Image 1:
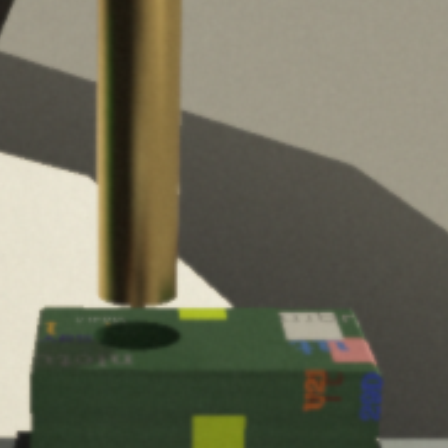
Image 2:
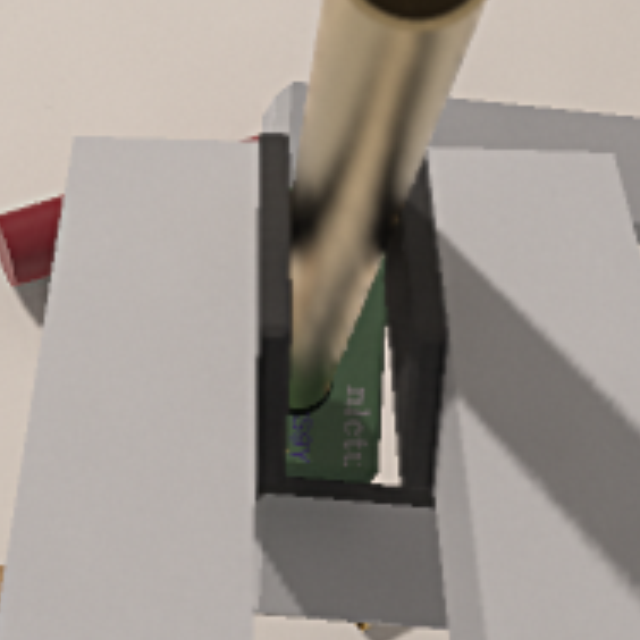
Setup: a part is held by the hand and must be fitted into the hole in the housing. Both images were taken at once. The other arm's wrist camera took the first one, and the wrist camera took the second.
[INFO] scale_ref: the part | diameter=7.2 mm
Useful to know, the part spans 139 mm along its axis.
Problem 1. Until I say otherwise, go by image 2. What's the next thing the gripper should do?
It's lined up and straight, so push it straight in.
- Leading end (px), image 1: x=137, y=294
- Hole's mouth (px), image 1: x=137, y=335
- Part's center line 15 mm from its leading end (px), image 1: x=138, y=129
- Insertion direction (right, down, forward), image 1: [0.00, 0.93, 0.37]
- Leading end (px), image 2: x=297, y=374
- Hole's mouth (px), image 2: x=296, y=378
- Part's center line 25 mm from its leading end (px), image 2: x=307, y=339
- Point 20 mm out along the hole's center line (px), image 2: x=304, y=352
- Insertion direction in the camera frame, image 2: [0.02, 0.26, 0.97]
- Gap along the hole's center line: 4 mm
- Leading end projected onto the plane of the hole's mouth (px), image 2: x=295, y=378
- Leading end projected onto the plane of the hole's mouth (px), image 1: x=136, y=335
